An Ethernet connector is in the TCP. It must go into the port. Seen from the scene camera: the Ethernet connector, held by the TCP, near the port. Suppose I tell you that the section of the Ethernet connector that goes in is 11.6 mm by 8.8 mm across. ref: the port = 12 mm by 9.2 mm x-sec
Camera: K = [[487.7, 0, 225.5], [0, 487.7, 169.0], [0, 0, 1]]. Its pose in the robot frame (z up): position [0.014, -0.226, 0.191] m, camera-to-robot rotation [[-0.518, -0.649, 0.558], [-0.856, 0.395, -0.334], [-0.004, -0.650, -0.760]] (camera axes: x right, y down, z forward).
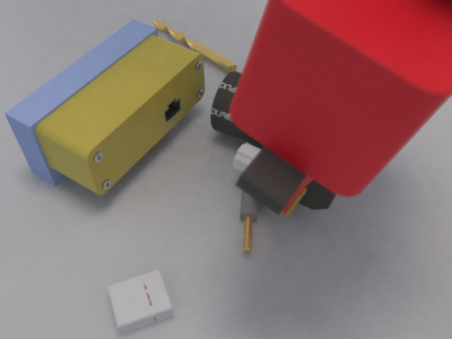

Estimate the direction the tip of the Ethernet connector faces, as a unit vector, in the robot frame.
[0.89, 0.46, 0.03]
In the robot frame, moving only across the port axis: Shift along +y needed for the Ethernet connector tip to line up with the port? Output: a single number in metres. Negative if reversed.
-0.004
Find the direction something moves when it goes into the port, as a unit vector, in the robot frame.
[0.90, 0.44, 0.00]
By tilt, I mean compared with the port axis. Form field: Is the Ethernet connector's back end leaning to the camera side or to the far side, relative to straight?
The back end leans 2° to the far side.
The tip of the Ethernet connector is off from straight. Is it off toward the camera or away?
toward
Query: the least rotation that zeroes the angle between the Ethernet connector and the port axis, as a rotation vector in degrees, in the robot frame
[-1, 1, -1]
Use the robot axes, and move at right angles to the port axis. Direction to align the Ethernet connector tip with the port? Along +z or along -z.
+z
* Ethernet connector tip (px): [239, 154]
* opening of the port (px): [172, 110]
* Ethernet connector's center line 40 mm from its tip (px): [315, 190]
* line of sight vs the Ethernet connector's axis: 72°
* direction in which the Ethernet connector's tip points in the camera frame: [-0.85, -0.41, 0.32]
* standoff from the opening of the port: 0.043 m
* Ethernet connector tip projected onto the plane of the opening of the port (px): [168, 121]
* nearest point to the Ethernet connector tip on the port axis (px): [244, 143]
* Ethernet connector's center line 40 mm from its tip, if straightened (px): [314, 190]
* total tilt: 2°
